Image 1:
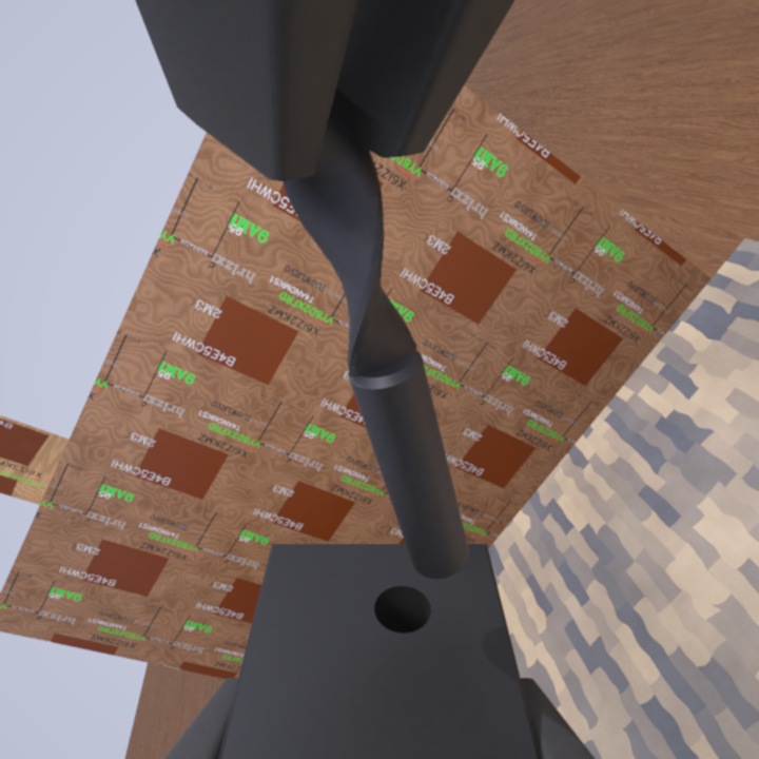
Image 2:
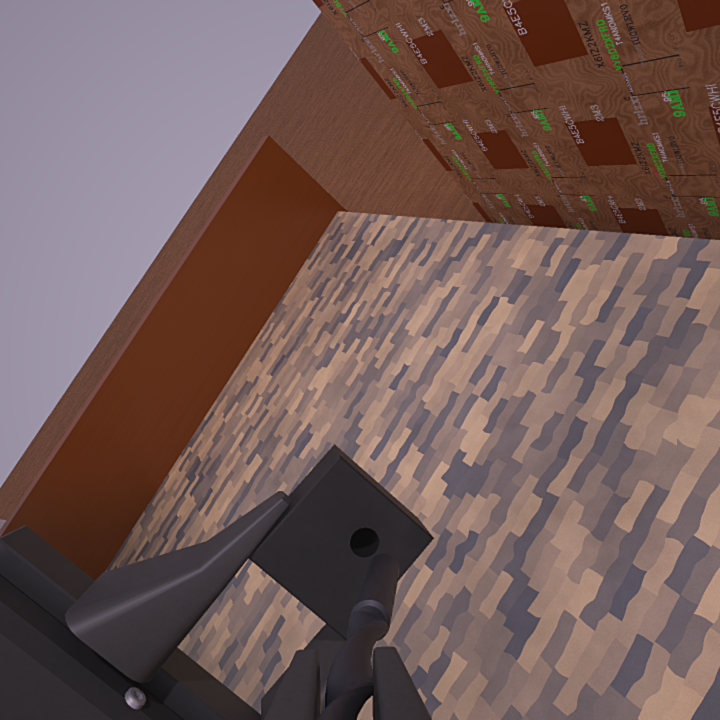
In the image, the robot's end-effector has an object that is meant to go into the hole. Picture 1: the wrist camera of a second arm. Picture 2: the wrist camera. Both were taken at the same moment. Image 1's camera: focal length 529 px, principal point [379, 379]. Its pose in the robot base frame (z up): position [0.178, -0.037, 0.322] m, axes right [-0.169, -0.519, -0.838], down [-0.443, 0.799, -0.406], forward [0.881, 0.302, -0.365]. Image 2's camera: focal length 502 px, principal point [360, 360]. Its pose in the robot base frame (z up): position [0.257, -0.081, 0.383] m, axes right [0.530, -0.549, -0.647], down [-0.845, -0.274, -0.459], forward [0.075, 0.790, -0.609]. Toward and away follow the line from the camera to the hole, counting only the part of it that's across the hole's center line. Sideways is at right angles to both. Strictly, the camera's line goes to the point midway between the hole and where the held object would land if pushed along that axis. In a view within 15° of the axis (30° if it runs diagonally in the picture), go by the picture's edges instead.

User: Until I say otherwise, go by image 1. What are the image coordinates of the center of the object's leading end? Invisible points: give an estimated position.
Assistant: [440, 556]
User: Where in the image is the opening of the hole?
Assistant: [402, 608]
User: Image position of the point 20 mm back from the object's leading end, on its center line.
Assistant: [406, 441]
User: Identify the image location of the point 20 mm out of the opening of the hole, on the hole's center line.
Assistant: [405, 491]
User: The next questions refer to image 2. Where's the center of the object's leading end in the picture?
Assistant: [384, 568]
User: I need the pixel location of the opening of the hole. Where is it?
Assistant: [364, 542]
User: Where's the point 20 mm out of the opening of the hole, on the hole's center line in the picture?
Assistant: [376, 574]
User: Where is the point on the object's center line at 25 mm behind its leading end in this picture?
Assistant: [373, 610]
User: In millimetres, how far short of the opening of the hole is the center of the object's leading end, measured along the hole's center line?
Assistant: 9 mm
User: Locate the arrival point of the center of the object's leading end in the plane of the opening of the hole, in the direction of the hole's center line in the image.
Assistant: [378, 553]
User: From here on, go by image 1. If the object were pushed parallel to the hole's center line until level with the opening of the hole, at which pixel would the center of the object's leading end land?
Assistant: [437, 608]
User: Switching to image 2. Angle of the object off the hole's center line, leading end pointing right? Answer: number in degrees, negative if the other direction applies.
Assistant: 12
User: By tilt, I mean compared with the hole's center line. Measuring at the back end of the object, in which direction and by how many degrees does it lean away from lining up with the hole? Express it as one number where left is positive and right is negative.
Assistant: +12°
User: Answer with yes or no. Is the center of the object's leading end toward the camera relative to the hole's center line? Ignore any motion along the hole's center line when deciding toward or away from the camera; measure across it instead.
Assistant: No
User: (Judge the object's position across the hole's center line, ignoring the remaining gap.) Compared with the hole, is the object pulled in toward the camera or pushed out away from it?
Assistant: Pushed out
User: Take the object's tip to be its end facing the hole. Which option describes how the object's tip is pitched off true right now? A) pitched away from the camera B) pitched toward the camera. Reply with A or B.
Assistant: A
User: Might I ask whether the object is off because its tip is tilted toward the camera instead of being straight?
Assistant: No
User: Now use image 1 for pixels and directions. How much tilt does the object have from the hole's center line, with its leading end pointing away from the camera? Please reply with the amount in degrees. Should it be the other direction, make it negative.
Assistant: 8
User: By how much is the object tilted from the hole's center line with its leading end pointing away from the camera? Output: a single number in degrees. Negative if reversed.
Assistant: 8
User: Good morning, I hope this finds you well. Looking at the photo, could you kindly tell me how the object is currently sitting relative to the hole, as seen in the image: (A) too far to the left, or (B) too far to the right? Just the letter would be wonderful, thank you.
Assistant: B
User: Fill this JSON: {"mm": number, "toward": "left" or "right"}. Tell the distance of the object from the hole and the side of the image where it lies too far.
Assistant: {"mm": 5, "toward": "right"}
